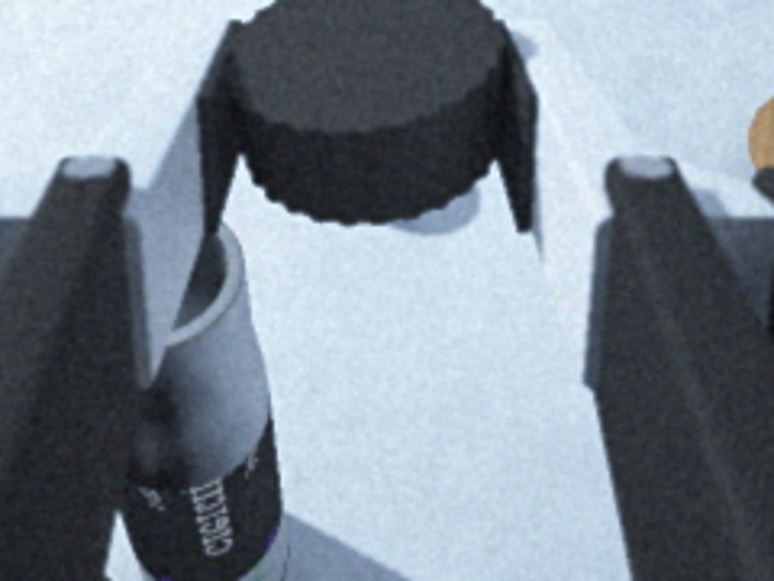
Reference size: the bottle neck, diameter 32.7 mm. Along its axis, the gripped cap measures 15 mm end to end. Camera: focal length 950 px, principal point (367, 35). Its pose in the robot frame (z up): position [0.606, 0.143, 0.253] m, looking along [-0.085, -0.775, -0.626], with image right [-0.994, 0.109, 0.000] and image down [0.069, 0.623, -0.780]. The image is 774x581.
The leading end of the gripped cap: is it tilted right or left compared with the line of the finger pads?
Right
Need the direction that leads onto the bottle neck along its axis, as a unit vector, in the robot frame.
[0.00, 0.00, -1.00]
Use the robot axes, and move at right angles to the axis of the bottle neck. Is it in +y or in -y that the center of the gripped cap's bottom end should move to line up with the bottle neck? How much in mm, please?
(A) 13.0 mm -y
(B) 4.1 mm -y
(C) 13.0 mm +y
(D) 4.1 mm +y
A
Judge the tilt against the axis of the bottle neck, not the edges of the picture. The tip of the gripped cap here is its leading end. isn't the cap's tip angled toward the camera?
yes
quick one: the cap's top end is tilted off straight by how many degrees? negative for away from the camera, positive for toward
-7°
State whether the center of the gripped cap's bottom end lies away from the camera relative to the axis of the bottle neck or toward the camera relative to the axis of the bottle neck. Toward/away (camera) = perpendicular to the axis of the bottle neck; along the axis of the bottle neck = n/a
Toward
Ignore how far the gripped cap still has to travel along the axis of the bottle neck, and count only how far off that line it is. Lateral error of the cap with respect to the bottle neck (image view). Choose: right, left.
Right
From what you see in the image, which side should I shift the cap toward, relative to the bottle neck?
The left
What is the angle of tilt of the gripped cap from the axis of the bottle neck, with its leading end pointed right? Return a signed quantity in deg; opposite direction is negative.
+6
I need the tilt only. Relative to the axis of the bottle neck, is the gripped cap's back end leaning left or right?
Left
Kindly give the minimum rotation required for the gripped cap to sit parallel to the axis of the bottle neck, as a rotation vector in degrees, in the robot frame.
[-6, -6, 0]
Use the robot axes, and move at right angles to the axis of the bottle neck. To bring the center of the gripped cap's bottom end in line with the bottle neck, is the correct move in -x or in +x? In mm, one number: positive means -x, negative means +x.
-37.8
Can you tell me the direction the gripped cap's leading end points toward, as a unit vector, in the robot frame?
[-0.11, 0.11, -0.99]
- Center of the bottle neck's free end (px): (151, 271)
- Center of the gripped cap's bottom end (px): (374, 132)
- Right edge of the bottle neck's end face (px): (240, 258)
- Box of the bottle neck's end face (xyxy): [60, 204, 240, 350]
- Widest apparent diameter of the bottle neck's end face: 185 px
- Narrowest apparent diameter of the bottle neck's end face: 140 px
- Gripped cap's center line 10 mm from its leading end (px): (365, 74)
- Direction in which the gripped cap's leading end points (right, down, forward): [0.12, 0.83, 0.55]
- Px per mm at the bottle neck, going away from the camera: 4.6
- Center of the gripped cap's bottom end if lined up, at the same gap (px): (110, 90)
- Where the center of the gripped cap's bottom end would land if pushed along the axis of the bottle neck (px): (373, 314)
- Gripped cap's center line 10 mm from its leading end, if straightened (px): (374, 78)
